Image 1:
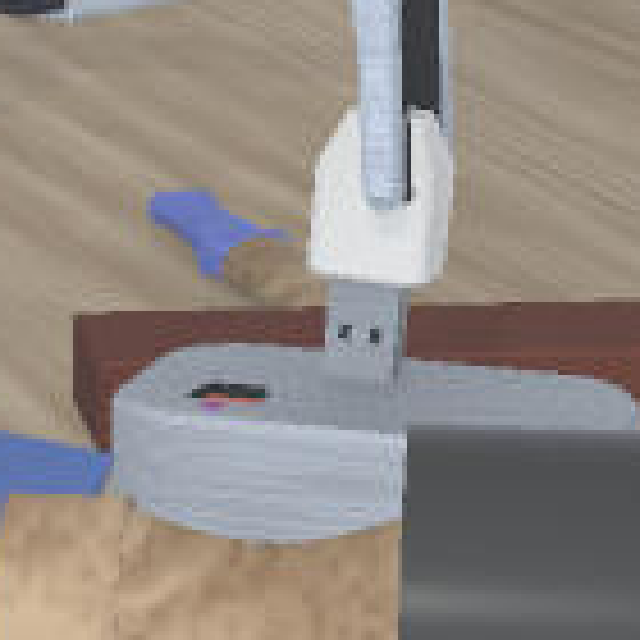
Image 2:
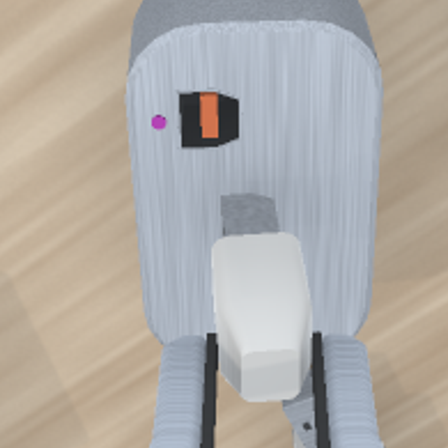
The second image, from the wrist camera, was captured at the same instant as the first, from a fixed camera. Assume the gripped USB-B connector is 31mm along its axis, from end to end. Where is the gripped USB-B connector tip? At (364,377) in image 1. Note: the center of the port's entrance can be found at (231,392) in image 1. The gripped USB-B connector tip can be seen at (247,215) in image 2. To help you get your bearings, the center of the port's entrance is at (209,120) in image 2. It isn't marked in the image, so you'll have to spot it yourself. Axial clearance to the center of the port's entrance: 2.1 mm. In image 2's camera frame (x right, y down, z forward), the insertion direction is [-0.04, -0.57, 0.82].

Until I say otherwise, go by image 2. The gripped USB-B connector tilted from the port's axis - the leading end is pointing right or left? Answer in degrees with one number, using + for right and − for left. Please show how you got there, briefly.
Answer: Leading end at (247,215)
30 mm back along its center line: (270,373)
If it were straight, that would be at (257,362)
The difference has a component of 12.2 px right
At about 8.56 px/mm, that's 12.2 / 8.56 = 1.4 mm
Its tail end leans asin(1.4 / 30) = 3° that way, so its leading end points left
Final answer: -3

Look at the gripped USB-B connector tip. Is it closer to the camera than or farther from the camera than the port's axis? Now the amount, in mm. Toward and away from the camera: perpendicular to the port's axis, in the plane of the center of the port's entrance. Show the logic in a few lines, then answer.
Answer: Image 2: leading end at (247,215), port at (209,120)
Image 1: leading end at (364,377), port at (231,392)
Let g be the gap along the axis, d the offset away from image 2's camera, and s the offset to the right in image 2
s ≈ 4.5 mm
In image 2 it looks 13.2 mm out along the axis: 0.5 g + 0.87 d - 0.03 s = 13.2
In image 1 it looks 2.1 mm out along the axis: 0.96 g - 0.08 d + 0.25 s = 2.1
Solving: g = 2.2 mm, d = 14.1 mm
Final answer: Farther, 14.1 mm

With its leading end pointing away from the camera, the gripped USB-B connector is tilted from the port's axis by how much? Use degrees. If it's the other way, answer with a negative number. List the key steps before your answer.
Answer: Leading end at (247,215)
30 mm back along its center line: (270,373)
If it were straight, that would be at (257,362)
The difference has a component of 11.9 px farther from the camera
At about 6.39 px/mm, that's 11.9 / 6.39 = 1.9 mm
Its tail end leans asin(1.9 / 30) = 4° that way, so its leading end points closer to the camera
Final answer: -4
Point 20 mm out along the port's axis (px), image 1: (234,220)
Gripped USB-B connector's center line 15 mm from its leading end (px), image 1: (377,247)
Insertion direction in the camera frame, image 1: [0.00, 0.96, 0.27]
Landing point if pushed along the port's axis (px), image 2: (246,207)
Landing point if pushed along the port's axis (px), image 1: (363,395)

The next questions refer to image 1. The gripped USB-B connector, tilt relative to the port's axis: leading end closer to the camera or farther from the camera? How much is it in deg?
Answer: Closer, 2°

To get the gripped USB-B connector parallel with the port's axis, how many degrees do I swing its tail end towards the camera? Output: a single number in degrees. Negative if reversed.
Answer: 2

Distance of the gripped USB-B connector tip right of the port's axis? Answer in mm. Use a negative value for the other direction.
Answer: 14.9

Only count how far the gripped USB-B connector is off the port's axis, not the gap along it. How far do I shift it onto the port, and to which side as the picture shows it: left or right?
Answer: 14.9 mm to the left
